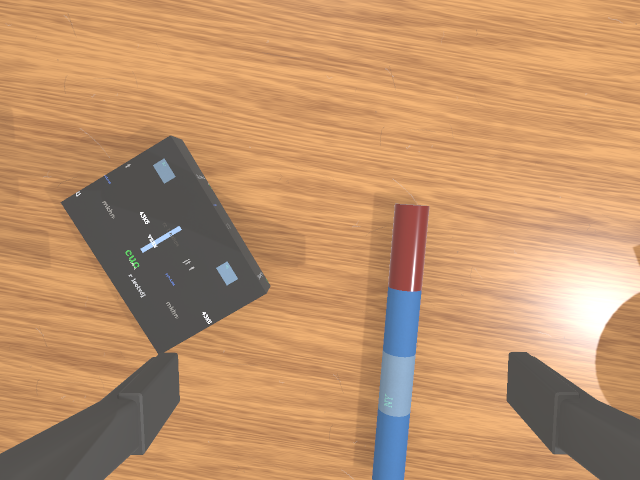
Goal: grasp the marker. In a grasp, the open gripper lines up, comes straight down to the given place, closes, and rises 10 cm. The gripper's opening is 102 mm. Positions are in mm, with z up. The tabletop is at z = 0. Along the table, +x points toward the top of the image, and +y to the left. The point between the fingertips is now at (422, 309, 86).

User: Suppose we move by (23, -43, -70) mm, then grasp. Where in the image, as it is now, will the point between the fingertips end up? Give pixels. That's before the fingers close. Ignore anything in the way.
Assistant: (429, 265)

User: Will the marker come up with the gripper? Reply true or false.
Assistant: false

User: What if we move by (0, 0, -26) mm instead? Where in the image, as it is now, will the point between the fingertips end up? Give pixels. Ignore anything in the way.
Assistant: (339, 347)
